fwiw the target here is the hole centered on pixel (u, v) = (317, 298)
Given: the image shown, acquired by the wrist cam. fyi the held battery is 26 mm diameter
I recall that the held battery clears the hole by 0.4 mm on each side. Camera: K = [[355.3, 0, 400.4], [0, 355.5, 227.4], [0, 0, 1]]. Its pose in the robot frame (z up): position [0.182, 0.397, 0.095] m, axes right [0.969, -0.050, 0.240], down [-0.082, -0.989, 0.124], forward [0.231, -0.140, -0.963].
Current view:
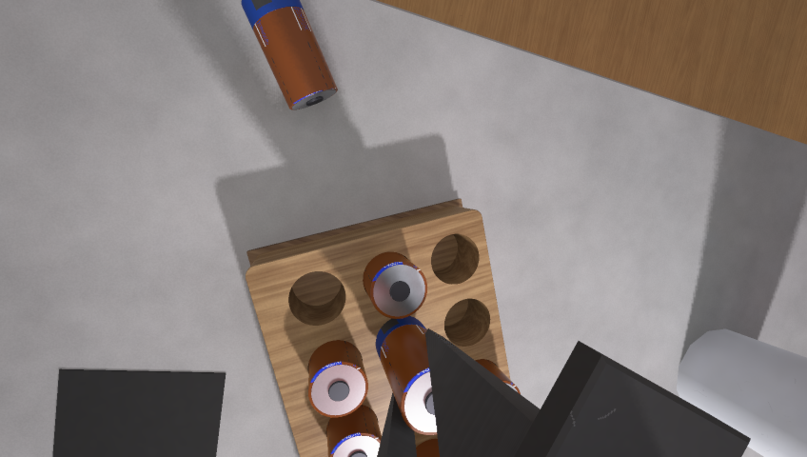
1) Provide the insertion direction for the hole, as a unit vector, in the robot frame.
[0.00, 0.00, -1.00]
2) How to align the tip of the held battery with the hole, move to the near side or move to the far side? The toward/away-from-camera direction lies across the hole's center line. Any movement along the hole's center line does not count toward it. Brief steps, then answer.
Tip at (401, 340), hole at (317, 298)
Gap along the axis ≈ 8.8 mm
Pushed straight in, it lands at (397, 333)
Its miss has a component of 61.4 px to the far side
Scale that way ≈ 1.91 px/mm
Offset = 61.4 / 1.91 = 32.1 mm
=> Near side
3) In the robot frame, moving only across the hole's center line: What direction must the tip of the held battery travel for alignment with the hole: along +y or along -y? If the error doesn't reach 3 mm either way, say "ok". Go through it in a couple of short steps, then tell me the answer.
Move right ≈ -30.9 mm, along [0.97, 0.25, 0.00]
Move to the far side ≈ -32.1 mm, along [0.25, -0.97, 0.00]
y: -30.9 × 0.25 + -32.1 × -0.97 = 23.4 mm
=> +y
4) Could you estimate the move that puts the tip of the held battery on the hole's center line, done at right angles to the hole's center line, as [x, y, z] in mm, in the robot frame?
[-37.9, 23.5, 0.0]
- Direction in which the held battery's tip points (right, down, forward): [-0.24, -0.12, 0.96]
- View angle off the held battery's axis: 28°
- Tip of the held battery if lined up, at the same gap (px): (318, 304)
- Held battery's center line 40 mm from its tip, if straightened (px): (427, 386)
